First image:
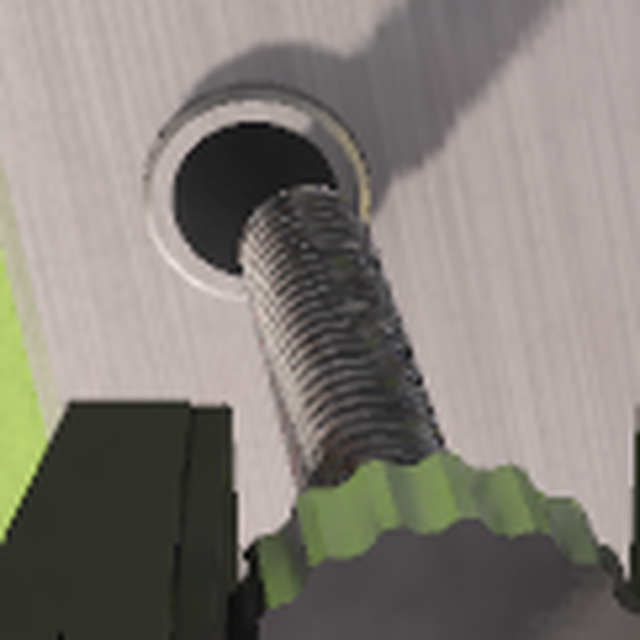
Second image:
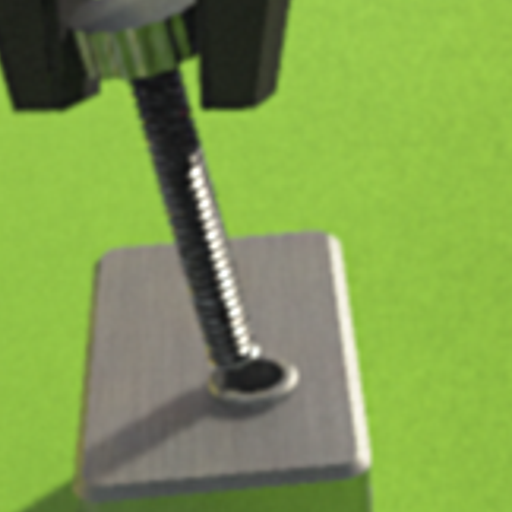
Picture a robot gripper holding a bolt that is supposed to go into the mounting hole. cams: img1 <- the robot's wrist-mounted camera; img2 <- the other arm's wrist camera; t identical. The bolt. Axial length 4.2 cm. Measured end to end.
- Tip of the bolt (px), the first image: (304,244)
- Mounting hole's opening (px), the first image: (255,200)
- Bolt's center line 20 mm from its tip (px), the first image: (360,433)
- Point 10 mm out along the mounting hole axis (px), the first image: (242,283)
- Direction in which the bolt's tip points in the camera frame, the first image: [-0.13, -0.33, 0.93]
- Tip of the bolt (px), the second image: (233,356)
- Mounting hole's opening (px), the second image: (252,375)
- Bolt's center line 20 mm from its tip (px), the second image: (189,201)
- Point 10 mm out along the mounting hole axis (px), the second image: (243,300)
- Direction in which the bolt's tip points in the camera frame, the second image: [0.20, 0.79, 0.57]
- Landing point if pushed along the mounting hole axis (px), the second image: (235,368)
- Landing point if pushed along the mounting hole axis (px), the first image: (305,232)
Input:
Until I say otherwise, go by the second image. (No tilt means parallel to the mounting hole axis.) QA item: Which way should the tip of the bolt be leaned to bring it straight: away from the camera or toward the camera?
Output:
The tip should be leaned 2° away from the camera.
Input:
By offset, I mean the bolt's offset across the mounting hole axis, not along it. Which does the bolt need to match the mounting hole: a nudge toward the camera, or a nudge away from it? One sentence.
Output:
It needs a nudge toward the camera.
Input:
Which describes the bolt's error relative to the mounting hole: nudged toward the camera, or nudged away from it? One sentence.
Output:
It's nudged away from the camera.
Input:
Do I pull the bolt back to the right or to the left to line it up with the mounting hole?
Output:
right
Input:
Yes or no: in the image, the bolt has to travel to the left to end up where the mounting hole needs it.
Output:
No
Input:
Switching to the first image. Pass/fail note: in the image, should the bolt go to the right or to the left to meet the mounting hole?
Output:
To the left
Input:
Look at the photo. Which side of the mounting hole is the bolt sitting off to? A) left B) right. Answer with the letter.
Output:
B
